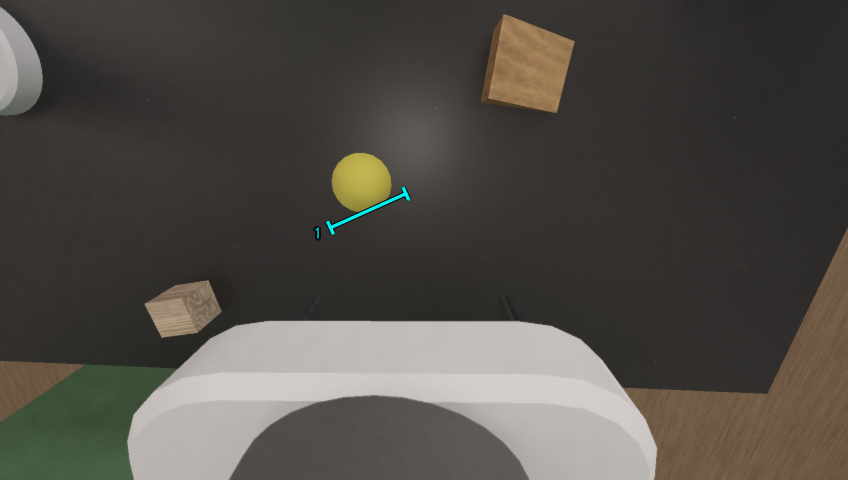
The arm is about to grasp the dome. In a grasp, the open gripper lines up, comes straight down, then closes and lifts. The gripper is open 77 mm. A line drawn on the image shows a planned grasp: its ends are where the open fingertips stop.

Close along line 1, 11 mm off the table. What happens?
A finger catches its edge, and pushes it aside.
